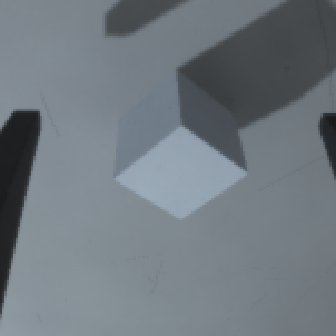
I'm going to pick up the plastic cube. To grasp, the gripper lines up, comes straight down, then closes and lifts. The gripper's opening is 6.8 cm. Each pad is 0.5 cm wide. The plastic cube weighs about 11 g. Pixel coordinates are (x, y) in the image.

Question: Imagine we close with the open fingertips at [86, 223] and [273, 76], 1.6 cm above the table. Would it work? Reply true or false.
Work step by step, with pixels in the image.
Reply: Way in: clear.
The fingers overlap it by 0.7 cm from their tips.
Width at the pads: 2.2 cm
Once gripped, the pads press on it head-on.
Weight: about 11 g
Center of mass: [178, 145], 0.1 cm horizontally from the middle of where it's gripped
The pads can hold that.
Answer: true
